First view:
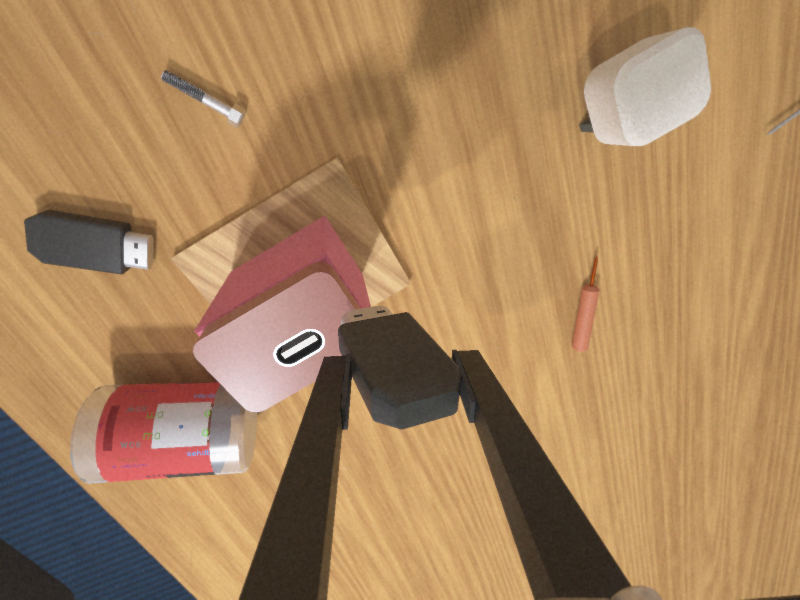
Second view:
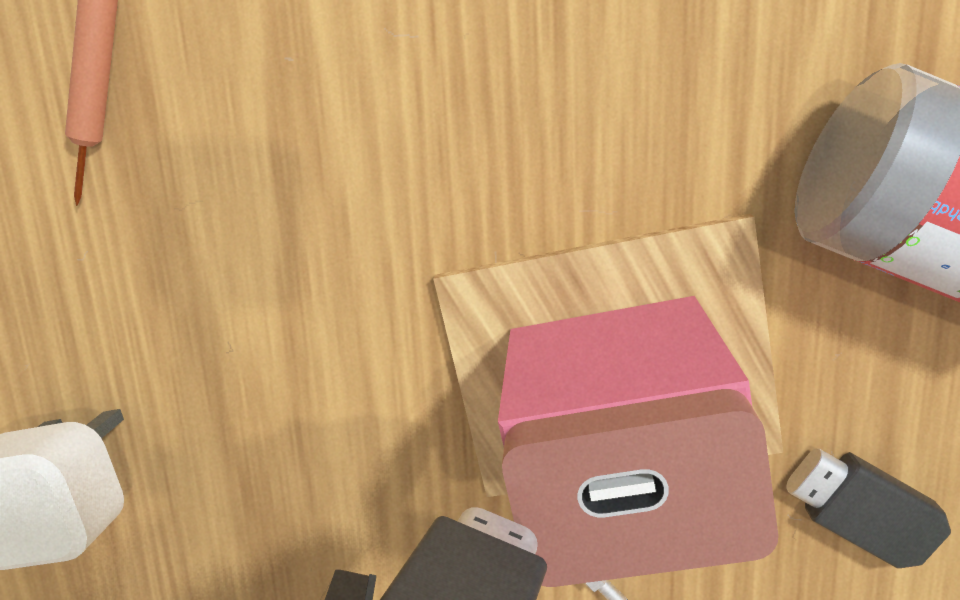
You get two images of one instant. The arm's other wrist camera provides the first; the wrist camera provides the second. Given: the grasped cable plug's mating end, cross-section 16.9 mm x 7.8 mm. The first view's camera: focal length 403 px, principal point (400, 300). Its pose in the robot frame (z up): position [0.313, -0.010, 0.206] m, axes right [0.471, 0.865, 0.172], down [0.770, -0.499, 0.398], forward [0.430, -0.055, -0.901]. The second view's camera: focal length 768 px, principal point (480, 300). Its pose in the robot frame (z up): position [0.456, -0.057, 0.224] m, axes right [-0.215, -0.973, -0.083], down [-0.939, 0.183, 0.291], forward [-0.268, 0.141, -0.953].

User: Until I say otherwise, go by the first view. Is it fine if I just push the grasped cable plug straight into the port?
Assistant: No. Swing the grasped cable plug's tail end 12° left, pivoting on its tip. Twist it 28° counterclockwise, as seen from its tail end. Shift the grasped cable plug 22.4 mm left and 13.7 mm away from the camera. Then slide it straight in.
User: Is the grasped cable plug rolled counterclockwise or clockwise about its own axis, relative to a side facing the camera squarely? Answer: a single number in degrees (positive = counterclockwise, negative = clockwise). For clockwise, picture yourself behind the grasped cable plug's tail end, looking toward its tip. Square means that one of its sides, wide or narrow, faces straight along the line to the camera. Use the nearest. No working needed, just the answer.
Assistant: -28
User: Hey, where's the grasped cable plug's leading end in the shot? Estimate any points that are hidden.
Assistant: (365, 318)
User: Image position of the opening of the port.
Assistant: (299, 348)
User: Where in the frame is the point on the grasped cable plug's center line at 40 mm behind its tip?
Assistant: (415, 390)
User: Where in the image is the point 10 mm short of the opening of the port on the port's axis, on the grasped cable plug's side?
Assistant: (297, 363)
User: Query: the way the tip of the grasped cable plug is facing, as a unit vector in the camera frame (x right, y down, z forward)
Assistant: [-0.37, -0.40, 0.84]
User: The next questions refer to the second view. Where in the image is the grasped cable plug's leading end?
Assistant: (498, 533)
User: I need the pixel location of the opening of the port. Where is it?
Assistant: (622, 493)
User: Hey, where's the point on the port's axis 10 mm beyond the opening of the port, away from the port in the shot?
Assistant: (627, 520)
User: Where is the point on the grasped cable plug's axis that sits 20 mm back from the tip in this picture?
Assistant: (470, 587)
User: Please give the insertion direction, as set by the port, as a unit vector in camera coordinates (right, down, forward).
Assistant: [0.08, -0.29, 0.95]
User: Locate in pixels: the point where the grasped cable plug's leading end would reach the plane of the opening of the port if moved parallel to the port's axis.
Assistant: (500, 513)
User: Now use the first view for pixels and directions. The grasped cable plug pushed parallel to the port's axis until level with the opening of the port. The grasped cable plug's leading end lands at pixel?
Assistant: (363, 309)
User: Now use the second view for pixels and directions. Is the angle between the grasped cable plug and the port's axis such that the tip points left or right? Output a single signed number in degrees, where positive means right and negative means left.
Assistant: 11
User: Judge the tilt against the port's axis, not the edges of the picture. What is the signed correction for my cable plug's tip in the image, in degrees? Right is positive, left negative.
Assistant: -11°
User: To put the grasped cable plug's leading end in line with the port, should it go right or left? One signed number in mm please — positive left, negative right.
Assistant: -25.8
